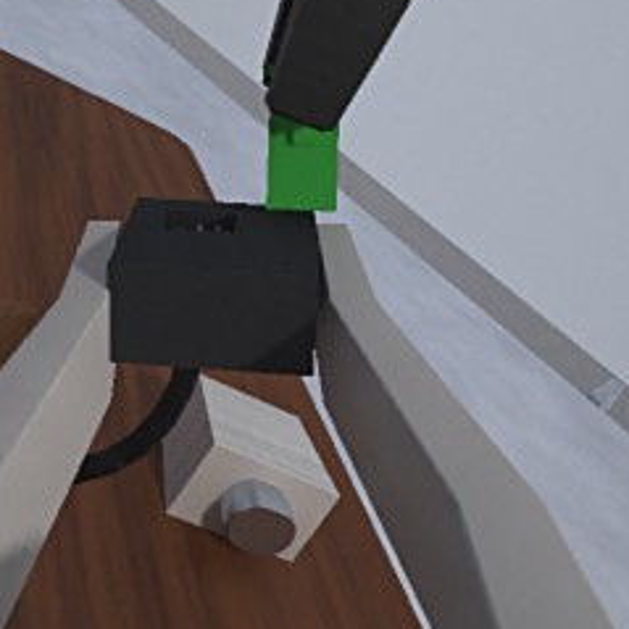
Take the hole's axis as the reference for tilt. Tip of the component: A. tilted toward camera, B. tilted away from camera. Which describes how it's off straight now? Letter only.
A

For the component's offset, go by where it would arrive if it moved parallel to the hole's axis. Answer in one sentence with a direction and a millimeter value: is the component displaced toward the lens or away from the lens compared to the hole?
It is displaced 5.5 mm away from the lens.

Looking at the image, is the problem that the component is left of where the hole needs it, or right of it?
It's right of it.

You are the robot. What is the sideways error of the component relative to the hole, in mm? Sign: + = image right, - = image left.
+17.4 mm

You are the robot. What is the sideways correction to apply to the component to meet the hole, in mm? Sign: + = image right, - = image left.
-17.4 mm
